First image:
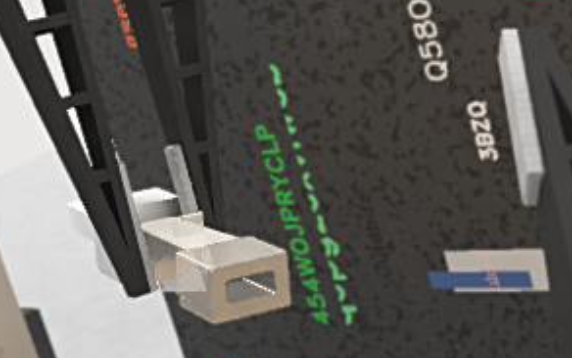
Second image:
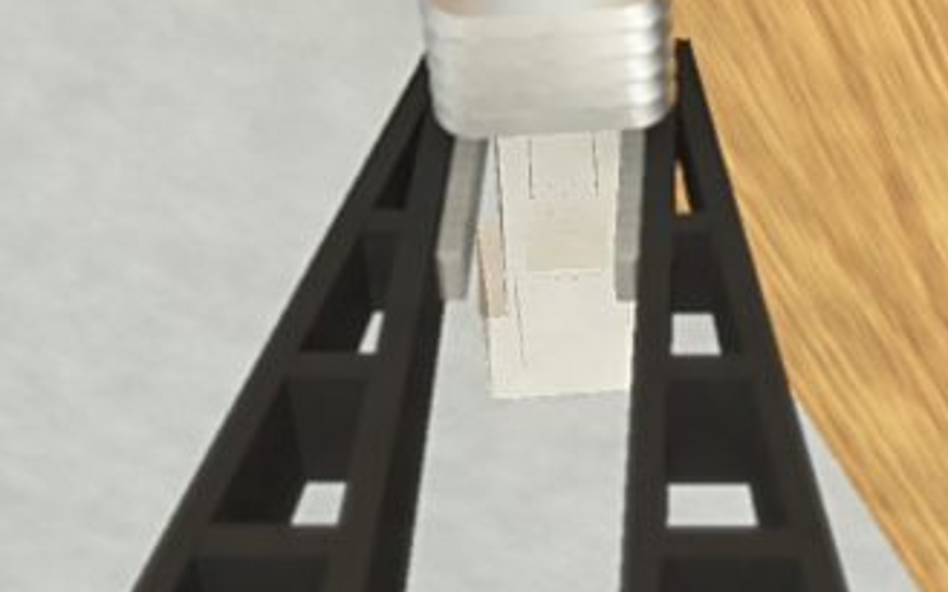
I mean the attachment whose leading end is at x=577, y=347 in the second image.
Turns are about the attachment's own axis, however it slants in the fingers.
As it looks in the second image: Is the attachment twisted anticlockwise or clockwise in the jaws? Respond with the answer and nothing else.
anticlockwise
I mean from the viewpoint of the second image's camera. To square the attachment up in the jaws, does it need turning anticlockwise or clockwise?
clockwise
